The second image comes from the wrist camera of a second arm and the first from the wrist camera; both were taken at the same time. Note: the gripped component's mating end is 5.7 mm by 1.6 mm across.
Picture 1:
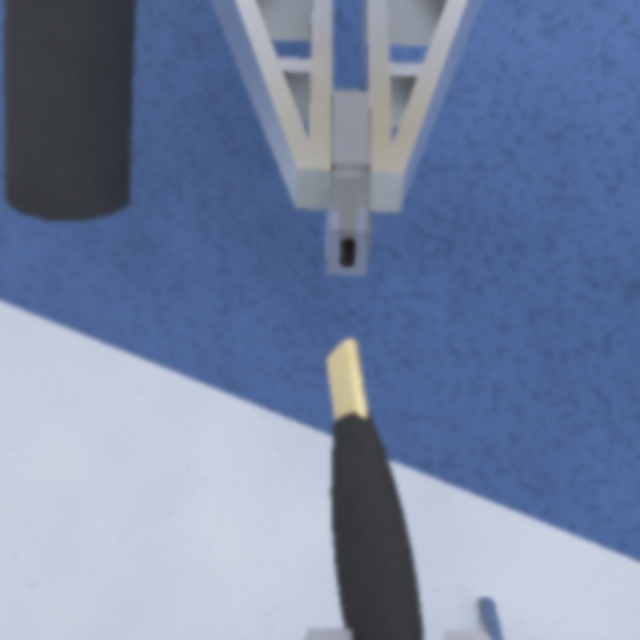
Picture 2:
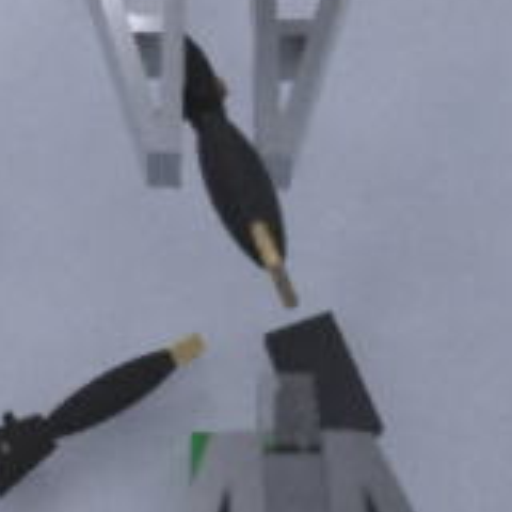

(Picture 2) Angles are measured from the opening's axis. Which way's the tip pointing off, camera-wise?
Toward the camera.

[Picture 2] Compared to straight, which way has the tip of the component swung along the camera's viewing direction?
Toward the camera

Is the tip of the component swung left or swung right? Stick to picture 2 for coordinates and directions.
It's swung right.

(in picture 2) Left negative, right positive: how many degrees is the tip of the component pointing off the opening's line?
9.3°

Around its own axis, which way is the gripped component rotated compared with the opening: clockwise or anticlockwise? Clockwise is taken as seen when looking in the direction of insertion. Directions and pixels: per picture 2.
Clockwise

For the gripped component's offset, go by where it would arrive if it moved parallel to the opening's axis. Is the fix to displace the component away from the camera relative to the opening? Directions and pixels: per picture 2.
Yes

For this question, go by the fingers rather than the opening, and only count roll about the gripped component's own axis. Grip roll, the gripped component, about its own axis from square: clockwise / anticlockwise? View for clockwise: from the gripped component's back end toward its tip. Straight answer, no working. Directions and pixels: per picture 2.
Clockwise
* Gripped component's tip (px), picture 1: (341, 350)
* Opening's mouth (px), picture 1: (348, 253)
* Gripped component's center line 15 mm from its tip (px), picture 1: (361, 481)
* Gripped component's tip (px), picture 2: (283, 286)
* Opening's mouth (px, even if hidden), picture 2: (284, 415)
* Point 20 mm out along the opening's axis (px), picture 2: (272, 284)
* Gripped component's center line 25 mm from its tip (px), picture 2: (237, 183)
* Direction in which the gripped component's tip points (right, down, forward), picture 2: [0.15, 0.20, -0.97]
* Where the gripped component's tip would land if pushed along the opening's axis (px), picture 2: (294, 388)
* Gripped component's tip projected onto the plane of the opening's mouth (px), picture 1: (342, 238)
